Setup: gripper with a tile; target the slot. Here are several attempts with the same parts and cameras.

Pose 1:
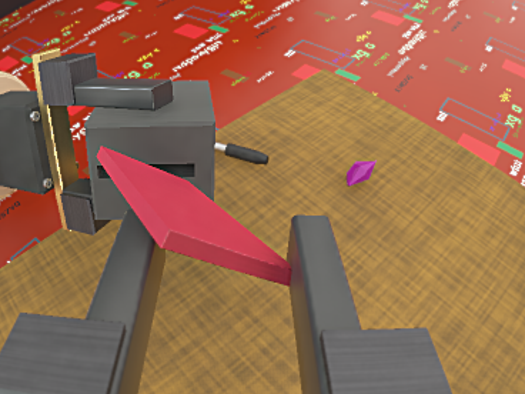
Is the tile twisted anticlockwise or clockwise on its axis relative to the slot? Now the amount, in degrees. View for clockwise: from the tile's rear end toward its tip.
clockwise, 29 degrees
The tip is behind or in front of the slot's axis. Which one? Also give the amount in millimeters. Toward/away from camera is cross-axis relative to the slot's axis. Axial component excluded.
in front, 4 mm
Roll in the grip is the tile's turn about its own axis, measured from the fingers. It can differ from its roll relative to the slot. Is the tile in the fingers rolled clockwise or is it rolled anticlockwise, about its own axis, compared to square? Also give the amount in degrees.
clockwise, 27 degrees
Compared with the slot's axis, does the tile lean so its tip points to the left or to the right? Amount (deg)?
left, 18 degrees
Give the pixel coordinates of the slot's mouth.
(145, 171)
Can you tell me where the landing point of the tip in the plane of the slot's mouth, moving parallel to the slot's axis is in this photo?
(145, 160)
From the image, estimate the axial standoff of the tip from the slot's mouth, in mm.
8 mm

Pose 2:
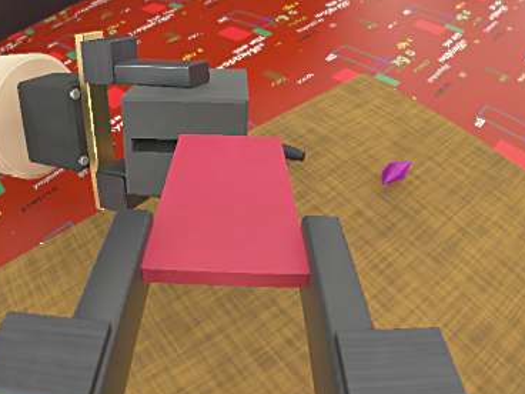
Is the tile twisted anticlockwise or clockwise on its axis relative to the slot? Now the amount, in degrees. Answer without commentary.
0 degrees
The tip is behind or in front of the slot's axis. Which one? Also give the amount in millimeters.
in front, 10 mm
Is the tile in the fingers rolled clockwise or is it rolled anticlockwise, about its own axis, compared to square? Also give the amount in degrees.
0 degrees
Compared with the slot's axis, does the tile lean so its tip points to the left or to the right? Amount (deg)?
left, 1 degree
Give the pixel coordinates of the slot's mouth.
(178, 146)
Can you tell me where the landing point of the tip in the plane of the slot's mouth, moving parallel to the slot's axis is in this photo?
(230, 132)
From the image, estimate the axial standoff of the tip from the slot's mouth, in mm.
10 mm

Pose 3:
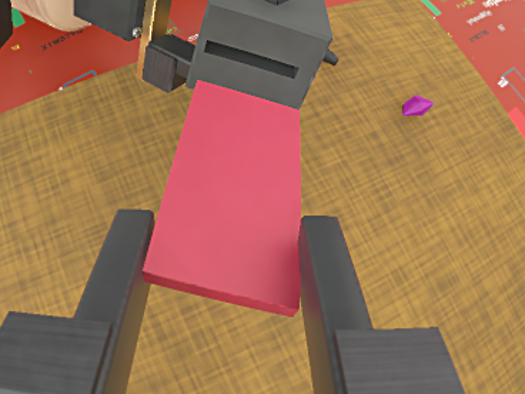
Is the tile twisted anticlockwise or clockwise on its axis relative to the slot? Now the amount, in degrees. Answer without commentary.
0 degrees
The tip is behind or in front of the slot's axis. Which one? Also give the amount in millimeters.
0 mm
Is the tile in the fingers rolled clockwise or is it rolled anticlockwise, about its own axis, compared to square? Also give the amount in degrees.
clockwise, 14 degrees
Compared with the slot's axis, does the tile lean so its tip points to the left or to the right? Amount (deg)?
0 degrees
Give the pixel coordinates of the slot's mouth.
(251, 59)
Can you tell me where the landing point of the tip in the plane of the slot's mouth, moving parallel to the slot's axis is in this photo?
(252, 58)
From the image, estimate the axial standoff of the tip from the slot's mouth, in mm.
29 mm

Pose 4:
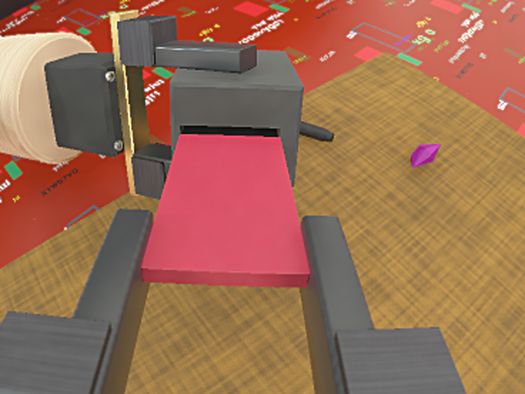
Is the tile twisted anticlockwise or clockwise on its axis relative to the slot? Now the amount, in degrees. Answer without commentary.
0 degrees
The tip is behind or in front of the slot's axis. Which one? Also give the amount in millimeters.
0 mm
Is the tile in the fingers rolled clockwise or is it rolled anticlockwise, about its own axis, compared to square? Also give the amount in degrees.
0 degrees
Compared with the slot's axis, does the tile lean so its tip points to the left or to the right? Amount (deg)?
0 degrees
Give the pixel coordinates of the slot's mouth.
(230, 133)
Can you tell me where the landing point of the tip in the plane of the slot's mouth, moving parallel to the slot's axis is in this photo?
(230, 133)
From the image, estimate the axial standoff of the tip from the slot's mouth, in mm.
7 mm

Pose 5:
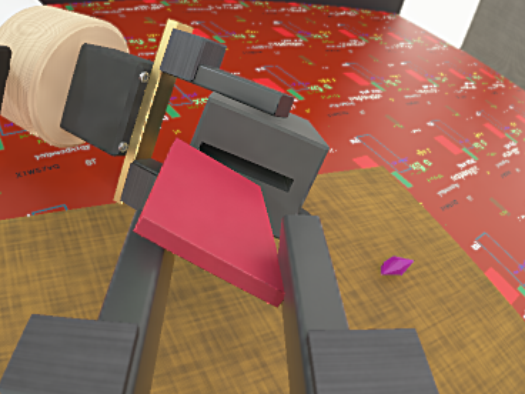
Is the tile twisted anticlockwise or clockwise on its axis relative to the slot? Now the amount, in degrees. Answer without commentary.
clockwise, 9 degrees
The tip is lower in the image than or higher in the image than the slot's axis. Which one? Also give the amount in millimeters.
0 mm
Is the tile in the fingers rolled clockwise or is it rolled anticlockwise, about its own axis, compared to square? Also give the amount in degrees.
clockwise, 30 degrees
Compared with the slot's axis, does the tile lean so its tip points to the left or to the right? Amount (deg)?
left, 4 degrees
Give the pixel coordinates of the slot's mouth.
(245, 167)
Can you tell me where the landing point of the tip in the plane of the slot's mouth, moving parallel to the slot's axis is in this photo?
(216, 165)
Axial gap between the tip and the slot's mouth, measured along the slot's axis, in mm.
Unclear when looking along the axis: probably 0 to 10 mm. A side view would help.

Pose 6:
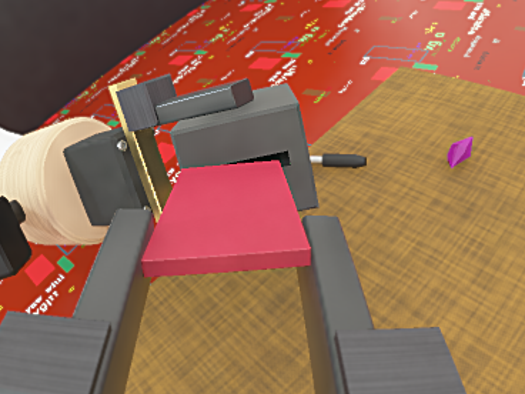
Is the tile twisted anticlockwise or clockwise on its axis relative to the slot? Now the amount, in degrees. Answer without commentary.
clockwise, 8 degrees
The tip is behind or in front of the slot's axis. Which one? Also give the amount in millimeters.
behind, 1 mm
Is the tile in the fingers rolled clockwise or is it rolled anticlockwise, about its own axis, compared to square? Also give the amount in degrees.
anticlockwise, 7 degrees
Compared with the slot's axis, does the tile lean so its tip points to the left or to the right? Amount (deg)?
left, 2 degrees
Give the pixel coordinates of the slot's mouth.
(240, 168)
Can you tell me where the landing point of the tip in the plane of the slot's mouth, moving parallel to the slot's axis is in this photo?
(230, 168)
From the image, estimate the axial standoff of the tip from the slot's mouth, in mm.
1 mm
